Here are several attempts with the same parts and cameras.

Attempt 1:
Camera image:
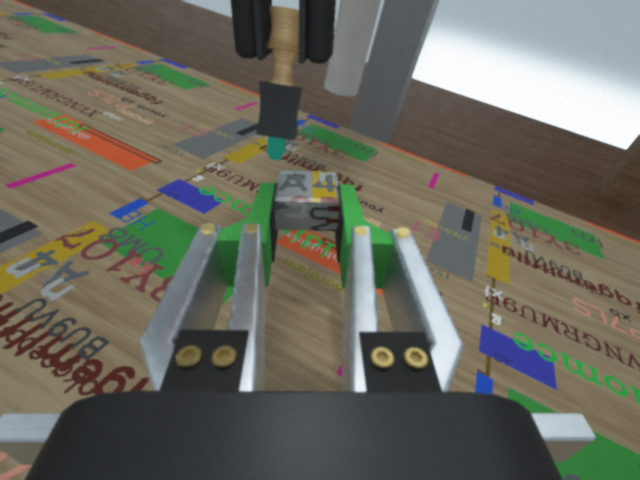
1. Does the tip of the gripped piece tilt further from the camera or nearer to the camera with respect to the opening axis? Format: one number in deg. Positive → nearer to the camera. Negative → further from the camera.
13
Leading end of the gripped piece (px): [275, 159]
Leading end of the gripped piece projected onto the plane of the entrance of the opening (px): [276, 175]
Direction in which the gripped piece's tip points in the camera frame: [-0.14, 0.90, 0.42]

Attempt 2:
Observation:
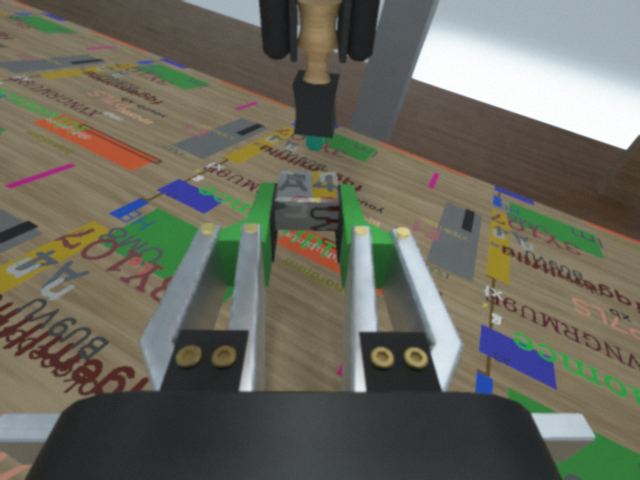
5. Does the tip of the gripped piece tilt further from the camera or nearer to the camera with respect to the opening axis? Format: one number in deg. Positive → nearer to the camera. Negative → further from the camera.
-11
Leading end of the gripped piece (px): [314, 149]
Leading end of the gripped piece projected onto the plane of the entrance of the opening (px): [313, 174]
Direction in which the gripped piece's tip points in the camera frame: [-0.04, 0.64, 0.77]

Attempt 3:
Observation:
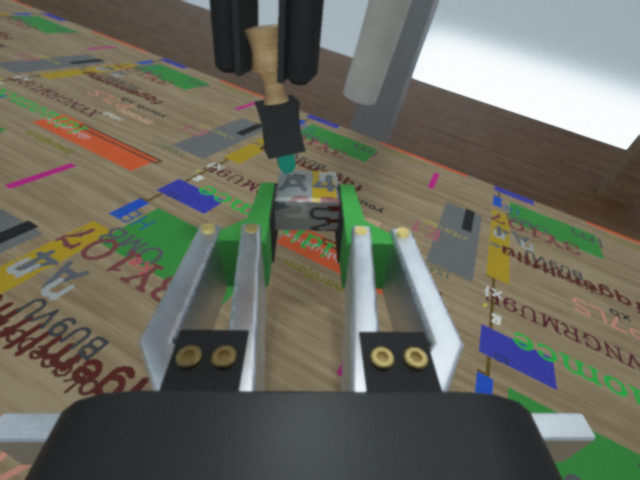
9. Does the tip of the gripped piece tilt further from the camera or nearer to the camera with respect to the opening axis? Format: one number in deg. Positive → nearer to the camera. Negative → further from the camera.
2
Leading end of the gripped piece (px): [287, 172]
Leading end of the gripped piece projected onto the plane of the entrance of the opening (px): [288, 177]
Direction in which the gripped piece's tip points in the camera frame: [0.09, 0.79, 0.61]

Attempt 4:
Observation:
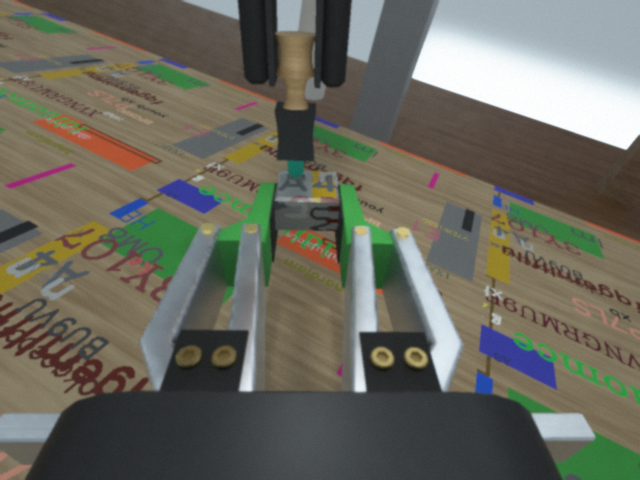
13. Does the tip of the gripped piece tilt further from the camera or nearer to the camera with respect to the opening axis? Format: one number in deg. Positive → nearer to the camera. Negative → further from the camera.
0
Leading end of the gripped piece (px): [296, 175]
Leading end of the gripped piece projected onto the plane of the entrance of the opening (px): [296, 177]
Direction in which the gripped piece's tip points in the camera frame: [-0.04, 0.78, 0.62]

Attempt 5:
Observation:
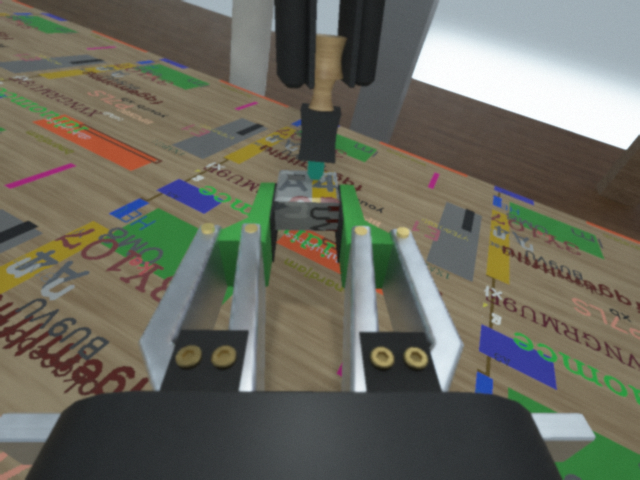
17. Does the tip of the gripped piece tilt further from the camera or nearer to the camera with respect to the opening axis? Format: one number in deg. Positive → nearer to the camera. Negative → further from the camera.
4
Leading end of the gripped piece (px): [314, 178]
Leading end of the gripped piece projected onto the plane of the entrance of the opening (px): [314, 179]
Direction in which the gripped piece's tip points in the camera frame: [-0.09, 0.82, 0.57]
